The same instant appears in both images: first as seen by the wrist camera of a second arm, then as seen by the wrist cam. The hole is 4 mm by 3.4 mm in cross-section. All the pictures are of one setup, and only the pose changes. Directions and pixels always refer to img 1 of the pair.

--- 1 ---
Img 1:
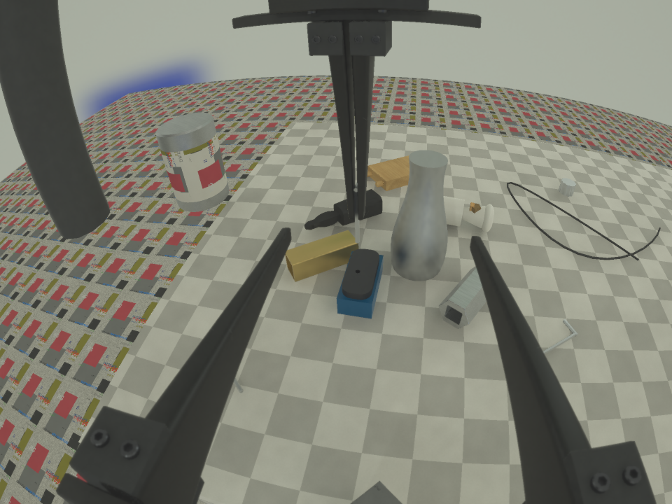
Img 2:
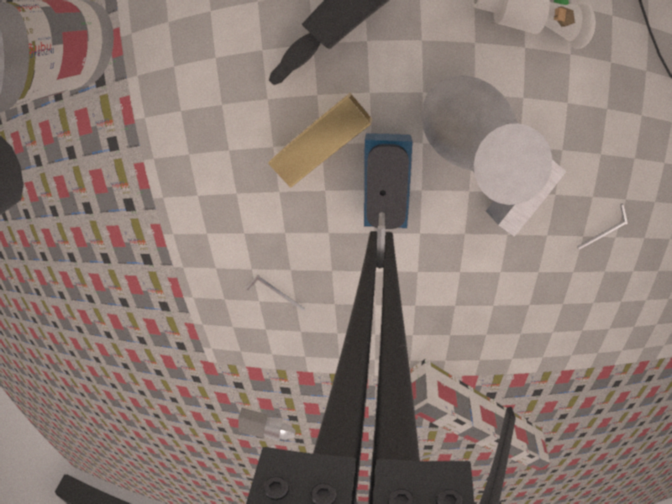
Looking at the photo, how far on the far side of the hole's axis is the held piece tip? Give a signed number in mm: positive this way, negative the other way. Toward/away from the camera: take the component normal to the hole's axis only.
0.0

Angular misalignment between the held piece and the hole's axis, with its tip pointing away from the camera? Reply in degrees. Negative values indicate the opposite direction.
0
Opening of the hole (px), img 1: (357, 271)
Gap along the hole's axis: 28.5 mm

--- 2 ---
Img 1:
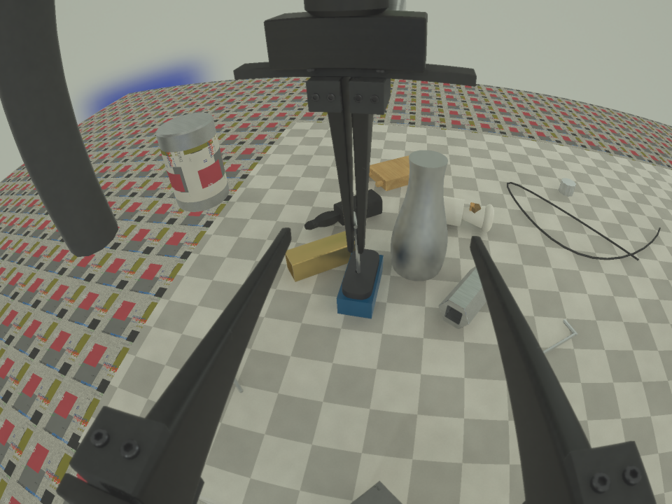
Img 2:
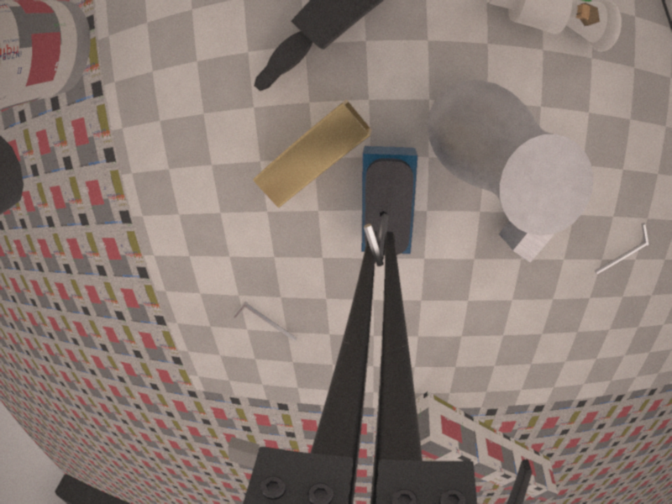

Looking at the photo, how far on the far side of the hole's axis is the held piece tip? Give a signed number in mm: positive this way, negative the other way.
-1.0

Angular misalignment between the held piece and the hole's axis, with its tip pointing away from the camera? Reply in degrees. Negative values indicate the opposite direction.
0
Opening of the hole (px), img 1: (357, 271)
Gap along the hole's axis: 0.2 mm
